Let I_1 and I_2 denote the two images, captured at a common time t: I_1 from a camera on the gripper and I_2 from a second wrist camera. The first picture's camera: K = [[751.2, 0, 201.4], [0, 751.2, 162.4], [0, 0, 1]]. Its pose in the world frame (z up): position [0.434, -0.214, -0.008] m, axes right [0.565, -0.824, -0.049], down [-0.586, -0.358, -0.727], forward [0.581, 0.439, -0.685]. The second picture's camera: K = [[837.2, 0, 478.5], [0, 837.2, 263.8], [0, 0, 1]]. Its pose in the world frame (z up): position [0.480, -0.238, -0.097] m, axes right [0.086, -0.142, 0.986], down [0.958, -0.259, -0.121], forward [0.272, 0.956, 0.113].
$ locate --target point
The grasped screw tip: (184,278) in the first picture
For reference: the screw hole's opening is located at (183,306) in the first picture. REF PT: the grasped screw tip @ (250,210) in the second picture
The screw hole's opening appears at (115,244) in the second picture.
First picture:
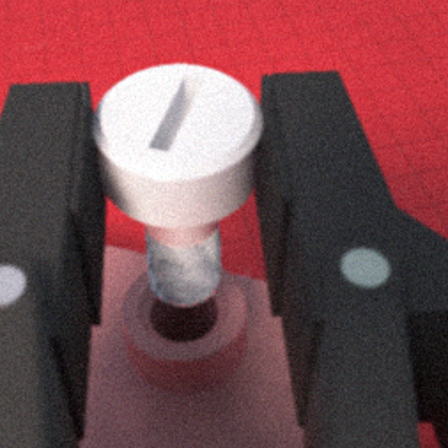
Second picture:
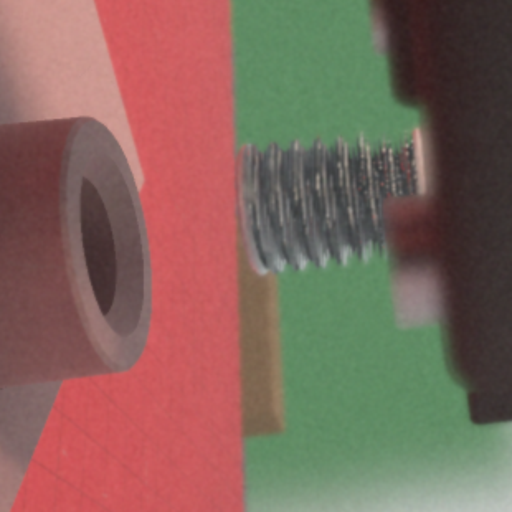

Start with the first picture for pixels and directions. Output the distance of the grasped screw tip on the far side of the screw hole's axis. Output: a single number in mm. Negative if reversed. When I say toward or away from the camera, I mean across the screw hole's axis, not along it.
-3.6
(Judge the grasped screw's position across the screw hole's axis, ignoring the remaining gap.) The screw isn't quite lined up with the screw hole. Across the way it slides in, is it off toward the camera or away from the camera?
toward
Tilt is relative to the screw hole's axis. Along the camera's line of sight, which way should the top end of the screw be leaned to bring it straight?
Away from the camera
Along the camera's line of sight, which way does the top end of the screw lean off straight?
Toward the camera
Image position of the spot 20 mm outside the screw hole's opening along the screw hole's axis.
(175,233)
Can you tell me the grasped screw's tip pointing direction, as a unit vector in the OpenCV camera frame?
[0.01, 0.71, 0.70]
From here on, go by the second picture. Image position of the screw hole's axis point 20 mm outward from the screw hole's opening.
(337,219)
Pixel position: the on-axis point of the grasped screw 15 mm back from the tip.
(419,193)
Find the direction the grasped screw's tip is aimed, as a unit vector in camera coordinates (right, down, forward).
[-0.99, 0.11, -0.07]
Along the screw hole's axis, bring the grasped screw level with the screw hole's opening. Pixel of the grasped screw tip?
(100,227)
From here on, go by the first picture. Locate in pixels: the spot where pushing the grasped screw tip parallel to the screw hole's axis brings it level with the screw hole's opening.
(189,322)
